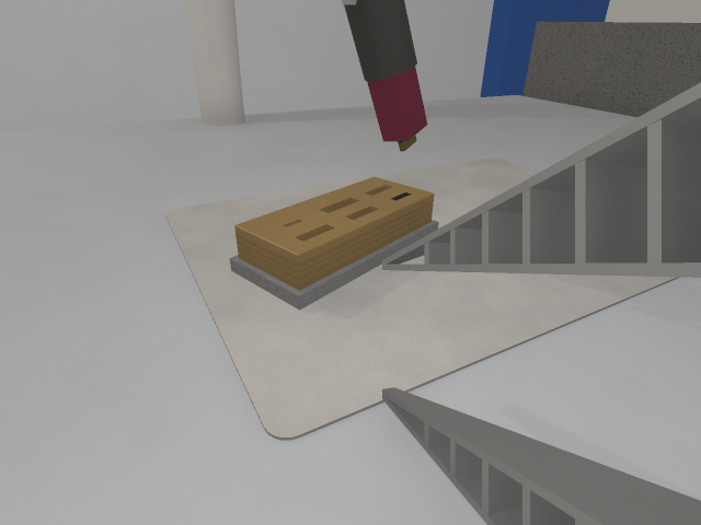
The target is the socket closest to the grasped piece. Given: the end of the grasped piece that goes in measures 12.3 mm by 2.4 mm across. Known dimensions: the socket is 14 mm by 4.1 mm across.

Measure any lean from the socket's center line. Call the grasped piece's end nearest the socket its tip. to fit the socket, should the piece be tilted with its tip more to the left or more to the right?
left
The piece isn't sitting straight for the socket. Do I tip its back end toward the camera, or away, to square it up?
Away
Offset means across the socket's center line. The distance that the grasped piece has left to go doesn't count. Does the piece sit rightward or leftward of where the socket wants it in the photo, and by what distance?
Rightward, 2.1 mm
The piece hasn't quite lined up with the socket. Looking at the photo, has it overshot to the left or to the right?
It has overshot to the right.
